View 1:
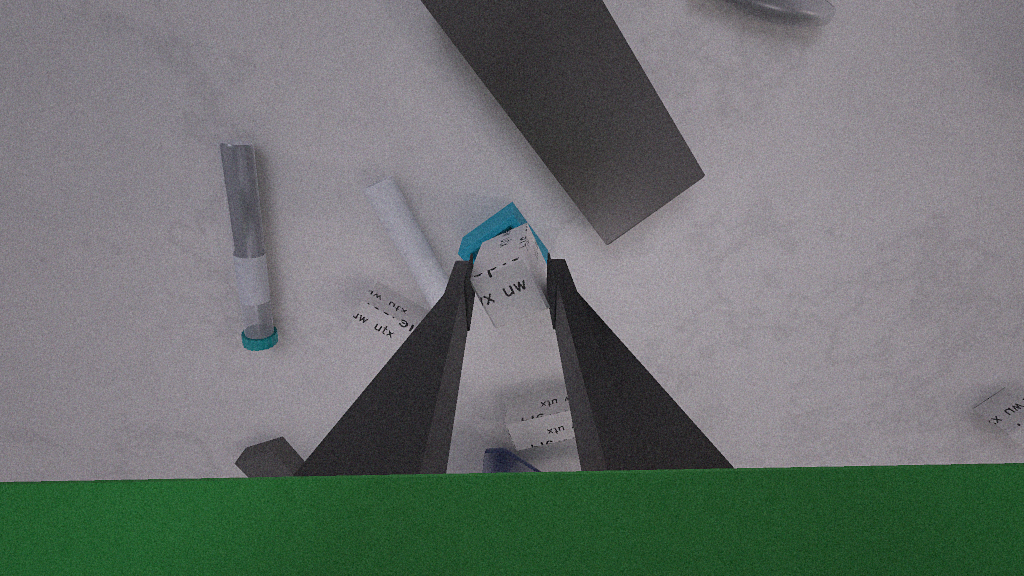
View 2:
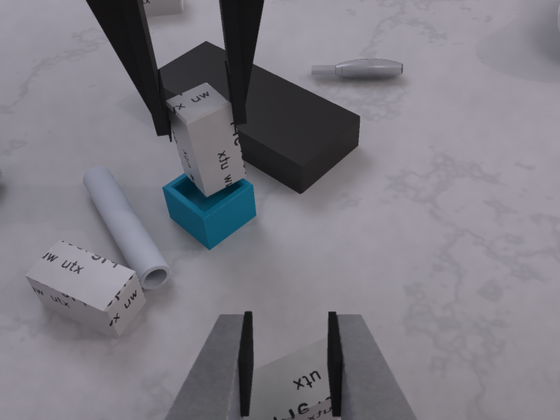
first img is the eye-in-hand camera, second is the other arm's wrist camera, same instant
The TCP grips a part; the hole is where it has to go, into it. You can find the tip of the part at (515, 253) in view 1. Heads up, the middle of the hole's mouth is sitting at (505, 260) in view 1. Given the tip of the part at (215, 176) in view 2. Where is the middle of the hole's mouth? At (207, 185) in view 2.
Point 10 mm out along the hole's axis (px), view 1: (505, 271)
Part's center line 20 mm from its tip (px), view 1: (512, 273)
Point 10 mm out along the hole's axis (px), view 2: (204, 167)
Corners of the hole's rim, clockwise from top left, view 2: (173, 186), (210, 162), (241, 184), (204, 210)
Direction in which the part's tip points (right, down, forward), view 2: [0.12, 0.70, 0.70]
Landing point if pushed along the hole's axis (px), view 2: (216, 178)
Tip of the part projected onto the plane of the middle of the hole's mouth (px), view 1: (515, 252)
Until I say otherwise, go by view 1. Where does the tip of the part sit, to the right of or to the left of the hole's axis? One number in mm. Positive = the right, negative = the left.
3.8
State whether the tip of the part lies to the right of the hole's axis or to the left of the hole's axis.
Right
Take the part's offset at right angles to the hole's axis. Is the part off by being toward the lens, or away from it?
Toward the lens, 3.4 mm.
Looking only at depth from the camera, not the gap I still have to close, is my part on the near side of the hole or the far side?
It's on the near side.
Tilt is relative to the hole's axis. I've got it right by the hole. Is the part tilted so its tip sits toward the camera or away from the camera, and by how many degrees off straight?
Tip away from the camera, 2.9°
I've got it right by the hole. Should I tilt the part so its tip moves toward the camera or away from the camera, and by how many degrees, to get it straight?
Tip toward the camera, 2.9°
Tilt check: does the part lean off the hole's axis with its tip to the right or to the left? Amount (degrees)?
3.7 degrees right
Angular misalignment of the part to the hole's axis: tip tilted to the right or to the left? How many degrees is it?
3.7 degrees right
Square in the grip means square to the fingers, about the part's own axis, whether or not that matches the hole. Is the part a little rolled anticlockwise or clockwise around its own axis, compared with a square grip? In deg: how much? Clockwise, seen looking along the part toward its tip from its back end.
24.5 degrees anticlockwise
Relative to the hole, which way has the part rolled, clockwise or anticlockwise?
Clockwise
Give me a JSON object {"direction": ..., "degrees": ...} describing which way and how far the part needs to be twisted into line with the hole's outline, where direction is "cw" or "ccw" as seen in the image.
{"direction": "ccw", "degrees": 10.5}
